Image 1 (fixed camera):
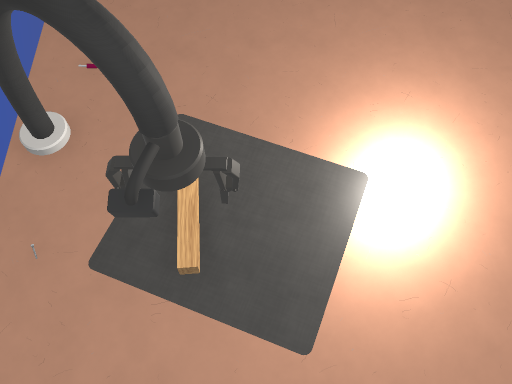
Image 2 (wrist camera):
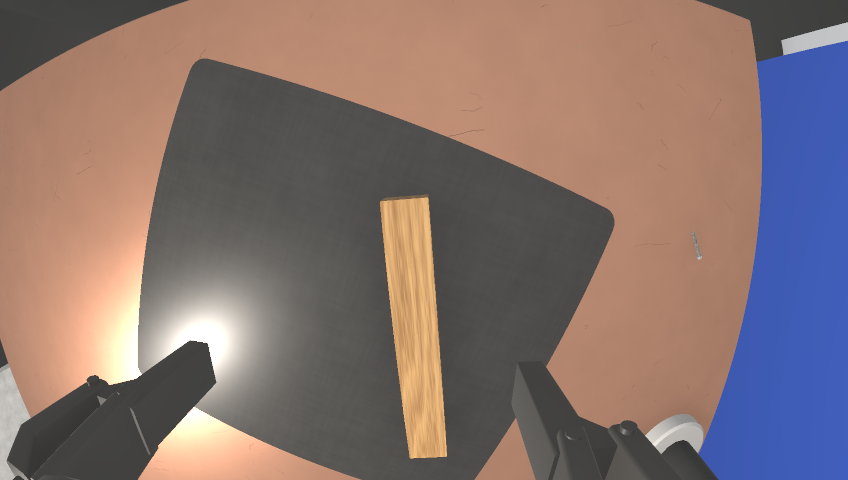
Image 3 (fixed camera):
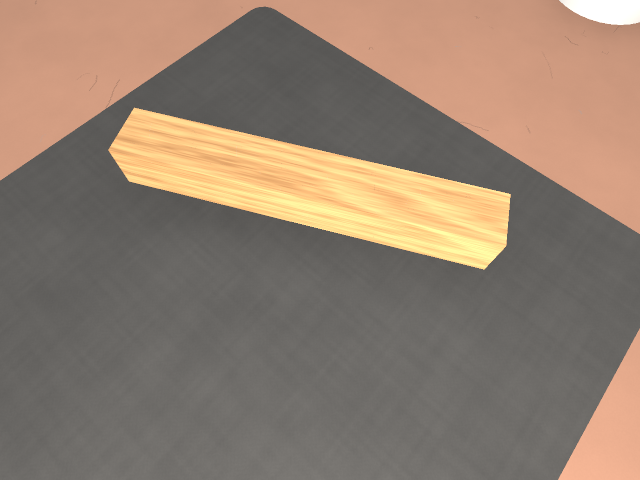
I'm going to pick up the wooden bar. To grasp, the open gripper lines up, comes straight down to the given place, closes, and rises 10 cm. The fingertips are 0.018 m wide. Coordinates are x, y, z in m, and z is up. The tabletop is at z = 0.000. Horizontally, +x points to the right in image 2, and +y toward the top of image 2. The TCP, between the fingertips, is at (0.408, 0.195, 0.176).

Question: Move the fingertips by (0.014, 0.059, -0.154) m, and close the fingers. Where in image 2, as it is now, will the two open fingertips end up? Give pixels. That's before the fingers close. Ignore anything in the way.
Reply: (335, 183) and (491, 186)

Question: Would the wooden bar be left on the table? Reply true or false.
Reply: true
